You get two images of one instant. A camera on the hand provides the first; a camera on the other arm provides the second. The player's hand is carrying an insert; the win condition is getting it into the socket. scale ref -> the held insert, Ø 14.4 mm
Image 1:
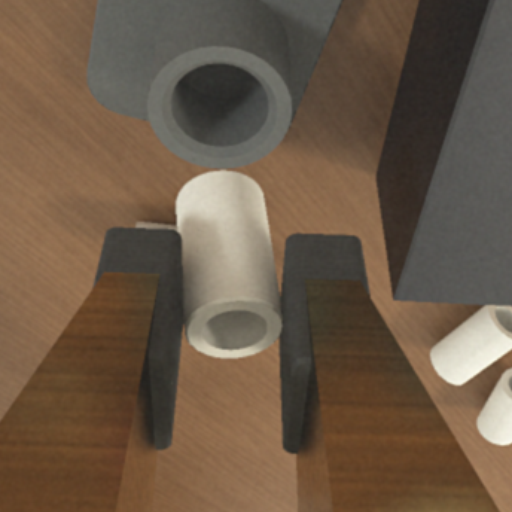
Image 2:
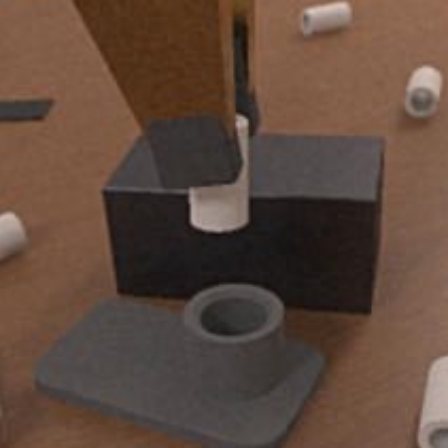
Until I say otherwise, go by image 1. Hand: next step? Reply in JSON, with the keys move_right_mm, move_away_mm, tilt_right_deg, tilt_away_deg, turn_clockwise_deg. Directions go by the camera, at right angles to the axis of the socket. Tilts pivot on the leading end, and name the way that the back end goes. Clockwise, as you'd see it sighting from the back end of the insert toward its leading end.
{"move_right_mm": -1.0, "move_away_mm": 2.3, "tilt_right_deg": -7, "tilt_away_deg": -1, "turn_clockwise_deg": 0}

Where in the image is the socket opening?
(219,112)

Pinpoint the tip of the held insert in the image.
(220,204)

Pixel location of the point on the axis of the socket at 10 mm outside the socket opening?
(217,145)

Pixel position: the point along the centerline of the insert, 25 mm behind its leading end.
(234,325)

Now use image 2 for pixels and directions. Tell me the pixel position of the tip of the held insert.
(219,219)

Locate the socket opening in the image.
(233,312)

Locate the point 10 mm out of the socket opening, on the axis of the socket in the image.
(231,281)

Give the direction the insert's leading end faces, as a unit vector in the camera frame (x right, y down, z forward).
[0.04, 0.89, 0.45]

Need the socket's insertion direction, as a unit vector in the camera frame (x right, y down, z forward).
[0.08, 0.84, 0.54]

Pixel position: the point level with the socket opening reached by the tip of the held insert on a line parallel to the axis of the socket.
(225,309)

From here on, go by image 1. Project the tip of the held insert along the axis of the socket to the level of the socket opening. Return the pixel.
(225,102)
